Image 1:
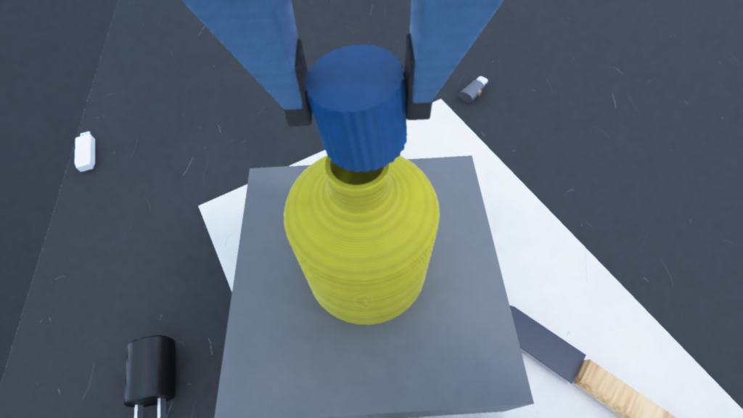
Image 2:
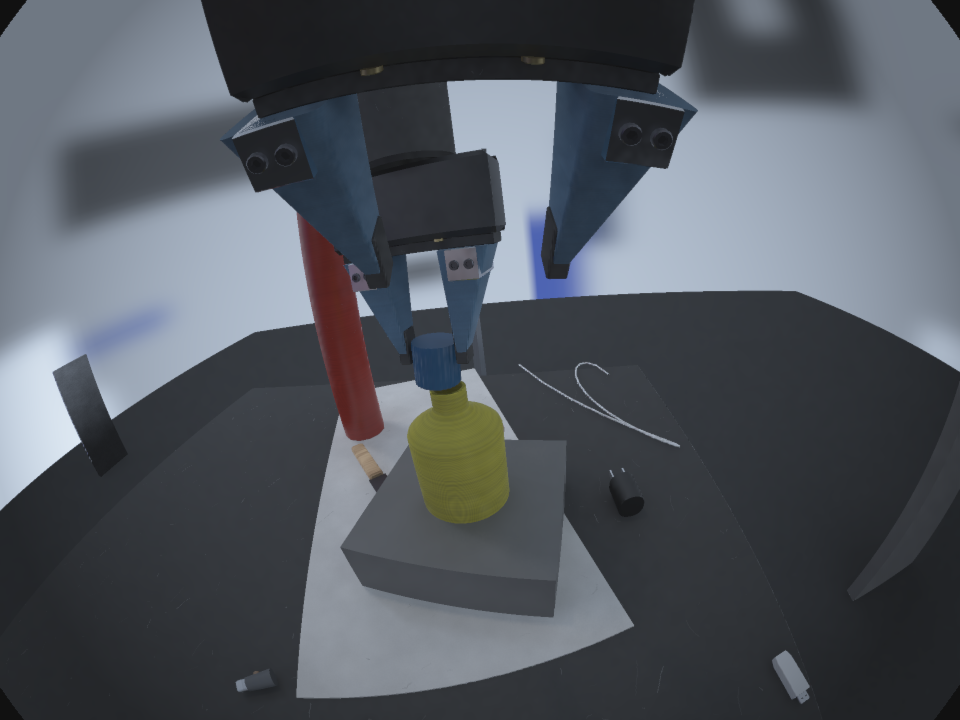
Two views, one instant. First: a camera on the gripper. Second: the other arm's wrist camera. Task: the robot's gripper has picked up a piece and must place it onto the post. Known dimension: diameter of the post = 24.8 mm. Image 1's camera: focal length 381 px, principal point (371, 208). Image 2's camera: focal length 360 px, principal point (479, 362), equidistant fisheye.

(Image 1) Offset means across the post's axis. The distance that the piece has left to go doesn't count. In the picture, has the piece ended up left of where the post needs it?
No
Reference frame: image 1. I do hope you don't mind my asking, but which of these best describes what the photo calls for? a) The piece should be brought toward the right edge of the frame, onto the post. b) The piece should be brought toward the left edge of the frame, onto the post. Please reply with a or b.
b
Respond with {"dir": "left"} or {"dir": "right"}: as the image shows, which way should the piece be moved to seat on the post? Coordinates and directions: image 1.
{"dir": "left"}
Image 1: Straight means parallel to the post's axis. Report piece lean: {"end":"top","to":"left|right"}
{"end":"top","to":"left"}
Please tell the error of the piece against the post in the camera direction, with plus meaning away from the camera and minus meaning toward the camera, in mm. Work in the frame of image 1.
+4.7 mm
